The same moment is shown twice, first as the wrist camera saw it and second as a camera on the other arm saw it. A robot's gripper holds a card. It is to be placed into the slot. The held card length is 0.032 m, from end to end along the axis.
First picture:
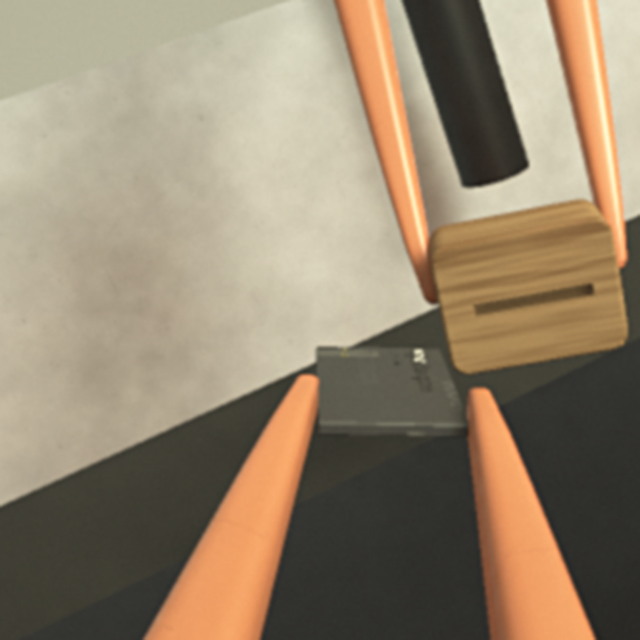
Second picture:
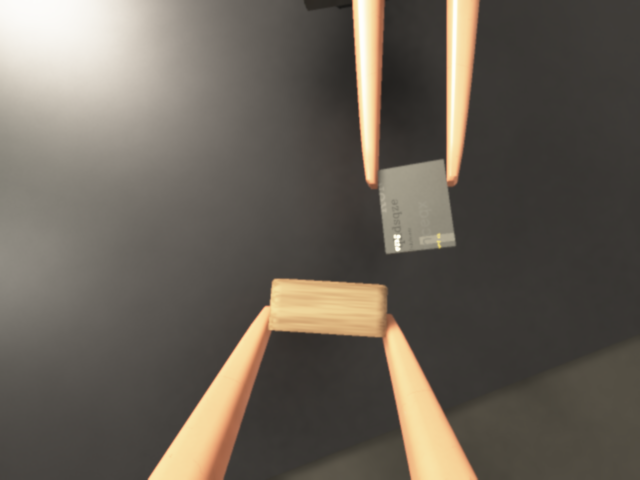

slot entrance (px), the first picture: [533, 299]
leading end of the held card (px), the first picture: [377, 352]
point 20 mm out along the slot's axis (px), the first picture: [548, 338]
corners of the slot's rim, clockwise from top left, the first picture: [473, 304], [592, 282], [594, 294], [476, 316]
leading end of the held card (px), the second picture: [420, 250]
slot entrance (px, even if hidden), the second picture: [327, 285]
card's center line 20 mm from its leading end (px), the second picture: [413, 196]
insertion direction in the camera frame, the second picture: [-0.06, 0.98, -0.20]
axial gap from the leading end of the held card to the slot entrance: 14.2 mm
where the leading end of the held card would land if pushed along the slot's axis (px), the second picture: [419, 291]
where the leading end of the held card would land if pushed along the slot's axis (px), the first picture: [381, 324]
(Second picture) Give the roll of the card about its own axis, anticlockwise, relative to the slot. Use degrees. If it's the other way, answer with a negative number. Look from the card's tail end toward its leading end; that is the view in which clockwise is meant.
-16
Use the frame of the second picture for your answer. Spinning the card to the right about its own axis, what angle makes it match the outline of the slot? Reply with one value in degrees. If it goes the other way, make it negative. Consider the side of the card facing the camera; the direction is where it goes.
+16
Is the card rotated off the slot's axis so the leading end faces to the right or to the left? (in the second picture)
right
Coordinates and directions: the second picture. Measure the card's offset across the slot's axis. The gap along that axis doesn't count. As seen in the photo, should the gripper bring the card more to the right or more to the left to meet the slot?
It should bring it more to the left.
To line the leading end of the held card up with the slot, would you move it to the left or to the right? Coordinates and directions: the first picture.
right
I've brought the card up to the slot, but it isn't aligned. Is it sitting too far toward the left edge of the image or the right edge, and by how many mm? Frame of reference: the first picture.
The left edge, 32.0 mm
